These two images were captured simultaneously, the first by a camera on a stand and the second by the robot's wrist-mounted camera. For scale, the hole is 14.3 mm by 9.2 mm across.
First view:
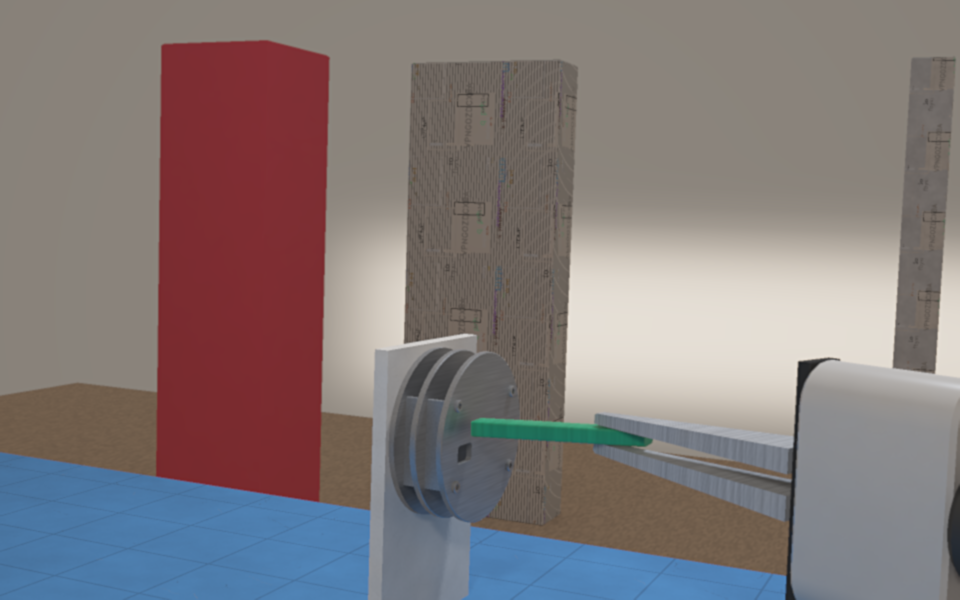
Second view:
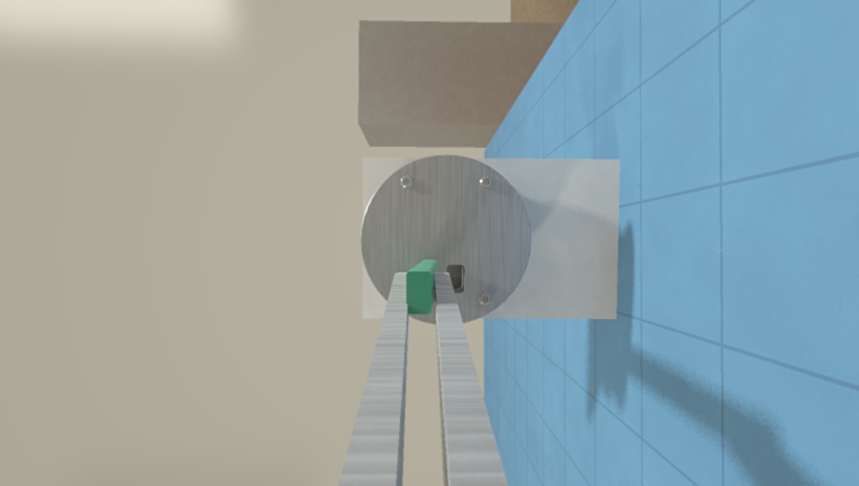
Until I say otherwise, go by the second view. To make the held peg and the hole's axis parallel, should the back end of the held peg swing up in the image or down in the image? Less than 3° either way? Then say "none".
none
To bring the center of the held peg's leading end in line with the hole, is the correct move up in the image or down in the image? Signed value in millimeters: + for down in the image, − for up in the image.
+4
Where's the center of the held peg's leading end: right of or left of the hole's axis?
Left
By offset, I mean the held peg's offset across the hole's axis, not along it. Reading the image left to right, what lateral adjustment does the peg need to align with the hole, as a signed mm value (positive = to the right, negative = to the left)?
+13 mm
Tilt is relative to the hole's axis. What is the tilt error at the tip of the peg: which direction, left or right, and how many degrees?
Right, 3°
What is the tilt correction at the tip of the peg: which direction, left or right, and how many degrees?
Left, 3°
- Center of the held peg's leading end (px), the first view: [476, 427]
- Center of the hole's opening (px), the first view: [464, 453]
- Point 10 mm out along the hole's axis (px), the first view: [483, 456]
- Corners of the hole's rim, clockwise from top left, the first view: [457, 446], [471, 441], [471, 460], [457, 465]
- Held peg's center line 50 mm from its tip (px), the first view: [573, 432]
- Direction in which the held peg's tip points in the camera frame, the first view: [-0.90, 0.00, 0.43]
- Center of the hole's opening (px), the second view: [455, 279]
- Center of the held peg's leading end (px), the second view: [430, 272]
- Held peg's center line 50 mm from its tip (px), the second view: [425, 281]
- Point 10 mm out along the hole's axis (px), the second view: [457, 281]
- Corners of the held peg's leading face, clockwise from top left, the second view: [422, 259], [438, 259], [438, 285], [422, 285]
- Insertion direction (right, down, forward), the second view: [-0.02, -0.04, 1.00]
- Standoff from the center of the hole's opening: 4 mm
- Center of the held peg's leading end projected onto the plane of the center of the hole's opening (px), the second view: [430, 271]
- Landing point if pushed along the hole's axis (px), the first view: [469, 426]
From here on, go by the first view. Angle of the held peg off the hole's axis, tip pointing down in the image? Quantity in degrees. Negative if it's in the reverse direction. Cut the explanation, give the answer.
+4
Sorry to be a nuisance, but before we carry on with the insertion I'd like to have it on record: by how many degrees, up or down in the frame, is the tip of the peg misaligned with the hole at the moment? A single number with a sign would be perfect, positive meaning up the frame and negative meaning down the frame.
-4°
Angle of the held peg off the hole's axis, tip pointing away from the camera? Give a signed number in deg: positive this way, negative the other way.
-1
